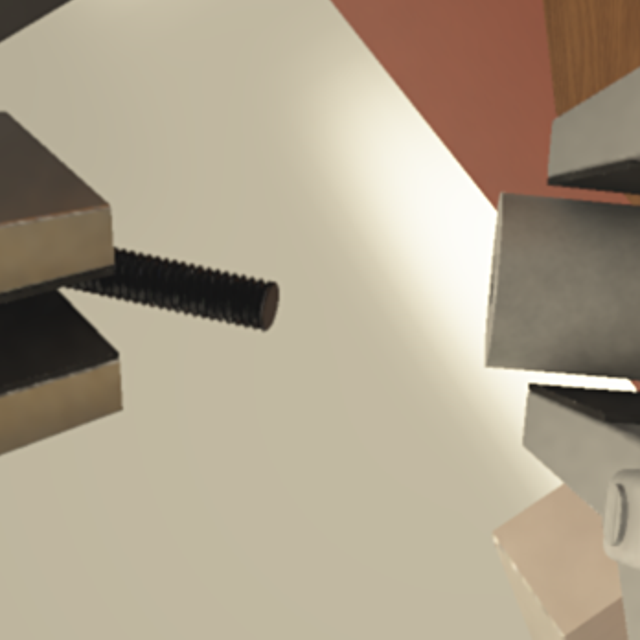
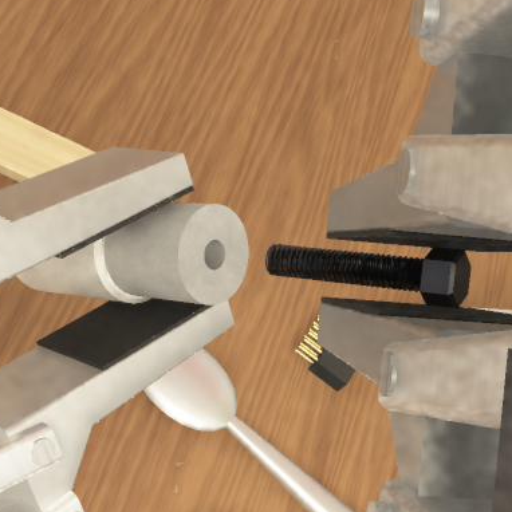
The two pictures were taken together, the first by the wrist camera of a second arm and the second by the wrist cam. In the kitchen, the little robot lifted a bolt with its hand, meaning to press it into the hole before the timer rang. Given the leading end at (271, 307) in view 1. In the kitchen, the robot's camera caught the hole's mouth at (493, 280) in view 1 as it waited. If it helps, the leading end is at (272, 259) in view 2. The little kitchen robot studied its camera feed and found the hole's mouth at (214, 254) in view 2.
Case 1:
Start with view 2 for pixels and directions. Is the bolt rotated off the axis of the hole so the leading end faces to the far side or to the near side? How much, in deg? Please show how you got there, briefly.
If it were straight, the bolt would be seen about 50° from end-on
It's seen about 61° from end-on
Its tail end leans 61 - 50 = 11° to the far side, so its leading end points to the near side
Answer: 11° to the near side
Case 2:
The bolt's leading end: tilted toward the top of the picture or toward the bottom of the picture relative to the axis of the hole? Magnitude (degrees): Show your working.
Leading end at (272, 259)
30 mm back along its center line: (460, 279)
If it were straight, that would be at (442, 273)
The difference has a component of 4.2 px toward the bottom of the picture
At about 7.34 px/mm, that's 4.2 / 7.34 = 0.6 mm
Its tail end leans asin(0.6 / 30) = 1° that way, so its leading end points toward the top of the picture
Answer: 1° up
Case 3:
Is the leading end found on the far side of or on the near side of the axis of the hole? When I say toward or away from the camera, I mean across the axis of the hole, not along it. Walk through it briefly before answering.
View 2: leading end at (272, 259), hole at (214, 254)
View 1: leading end at (271, 307), hole at (493, 280)
Let g be the gap along the axis, d the offset away from view 2's camera, and s the offset downward in view 2
s ≈ 0.0 mm
In view 2 it looks 8.9 mm out along the axis: 0.72 g + 0.69 d = 8.9
In view 1 it looks 20.5 mm out along the axis: 1.0 g + 0.04 d - 0.02 s = 20.5
Solving: g = 20.9 mm, d = -8.9 mm
Answer: Near side
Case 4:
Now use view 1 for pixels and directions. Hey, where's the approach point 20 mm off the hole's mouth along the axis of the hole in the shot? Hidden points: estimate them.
(292, 261)
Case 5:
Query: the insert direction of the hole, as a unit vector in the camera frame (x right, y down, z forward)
[1.00, 0.09, 0.04]
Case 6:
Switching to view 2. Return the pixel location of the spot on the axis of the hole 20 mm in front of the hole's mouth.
(304, 262)
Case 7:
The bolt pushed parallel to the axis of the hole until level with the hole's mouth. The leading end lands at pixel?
(177, 251)
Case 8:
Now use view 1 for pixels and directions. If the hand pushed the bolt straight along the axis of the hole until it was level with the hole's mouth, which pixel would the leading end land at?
(492, 327)
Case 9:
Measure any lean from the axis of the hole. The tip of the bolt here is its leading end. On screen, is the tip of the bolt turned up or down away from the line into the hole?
down
